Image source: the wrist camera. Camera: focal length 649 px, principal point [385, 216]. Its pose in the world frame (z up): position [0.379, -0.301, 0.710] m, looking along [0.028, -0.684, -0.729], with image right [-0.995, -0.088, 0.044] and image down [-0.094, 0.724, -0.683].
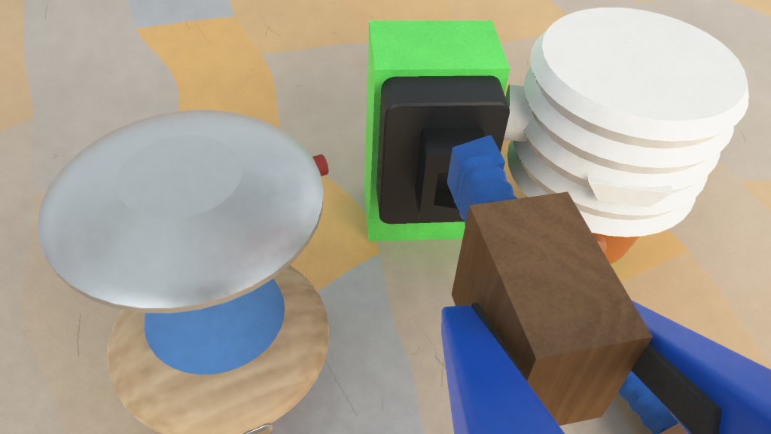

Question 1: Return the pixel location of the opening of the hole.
[453, 189]
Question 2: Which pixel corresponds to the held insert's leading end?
[467, 162]
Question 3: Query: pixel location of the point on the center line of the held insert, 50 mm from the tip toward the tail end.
[548, 338]
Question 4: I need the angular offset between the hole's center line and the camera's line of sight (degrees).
46°
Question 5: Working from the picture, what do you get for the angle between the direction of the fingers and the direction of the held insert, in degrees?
34°
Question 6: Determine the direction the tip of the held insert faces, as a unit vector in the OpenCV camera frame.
[-0.22, -0.72, 0.65]
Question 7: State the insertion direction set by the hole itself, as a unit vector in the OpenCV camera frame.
[-0.08, -0.73, 0.68]
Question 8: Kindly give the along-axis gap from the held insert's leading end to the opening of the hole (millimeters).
6.3 mm
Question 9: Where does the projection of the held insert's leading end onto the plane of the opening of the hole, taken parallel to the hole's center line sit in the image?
[462, 144]
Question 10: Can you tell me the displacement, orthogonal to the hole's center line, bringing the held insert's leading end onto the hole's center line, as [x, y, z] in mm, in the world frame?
[0.4, 0.1, -15.3]
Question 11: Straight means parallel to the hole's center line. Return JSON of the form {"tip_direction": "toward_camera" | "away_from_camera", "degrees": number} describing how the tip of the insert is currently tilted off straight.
{"tip_direction": "toward_camera", "degrees": 3}
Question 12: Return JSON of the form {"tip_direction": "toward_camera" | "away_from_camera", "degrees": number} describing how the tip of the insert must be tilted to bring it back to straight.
{"tip_direction": "away_from_camera", "degrees": 3}
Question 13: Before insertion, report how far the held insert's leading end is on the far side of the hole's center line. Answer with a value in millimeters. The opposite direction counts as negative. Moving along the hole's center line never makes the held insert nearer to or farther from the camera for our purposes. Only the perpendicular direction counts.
-14.5
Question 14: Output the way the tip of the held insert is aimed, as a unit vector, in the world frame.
[0.31, -0.95, 0.01]
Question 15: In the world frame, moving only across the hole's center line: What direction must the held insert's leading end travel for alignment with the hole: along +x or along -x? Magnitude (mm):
+x, 0.4 mm
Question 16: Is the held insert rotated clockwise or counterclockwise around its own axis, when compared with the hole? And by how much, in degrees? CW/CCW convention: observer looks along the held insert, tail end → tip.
0°
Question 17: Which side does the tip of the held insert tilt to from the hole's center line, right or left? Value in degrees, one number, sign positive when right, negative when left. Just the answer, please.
-8
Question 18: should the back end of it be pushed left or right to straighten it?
left
